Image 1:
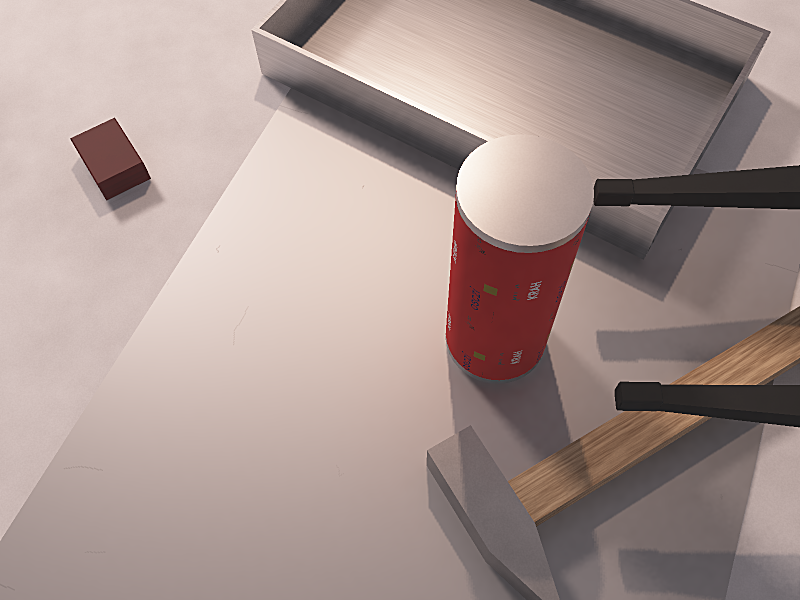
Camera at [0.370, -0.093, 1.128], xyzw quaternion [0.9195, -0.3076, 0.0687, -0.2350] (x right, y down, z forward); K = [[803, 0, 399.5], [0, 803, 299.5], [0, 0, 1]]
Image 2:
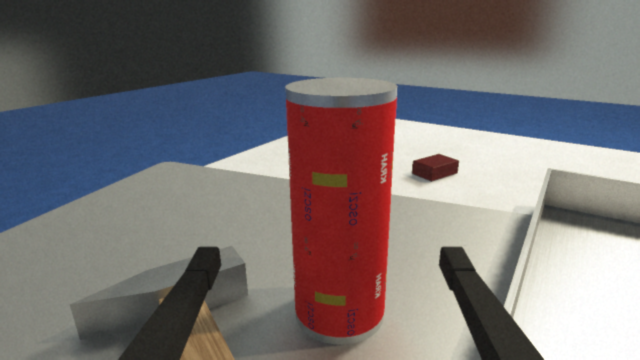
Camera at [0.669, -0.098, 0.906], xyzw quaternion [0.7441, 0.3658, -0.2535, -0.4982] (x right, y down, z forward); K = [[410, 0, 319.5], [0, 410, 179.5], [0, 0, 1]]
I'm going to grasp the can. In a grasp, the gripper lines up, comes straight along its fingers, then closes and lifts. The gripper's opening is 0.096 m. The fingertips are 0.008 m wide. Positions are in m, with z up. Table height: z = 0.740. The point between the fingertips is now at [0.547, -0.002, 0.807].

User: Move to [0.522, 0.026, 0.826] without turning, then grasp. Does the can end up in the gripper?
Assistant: Yes
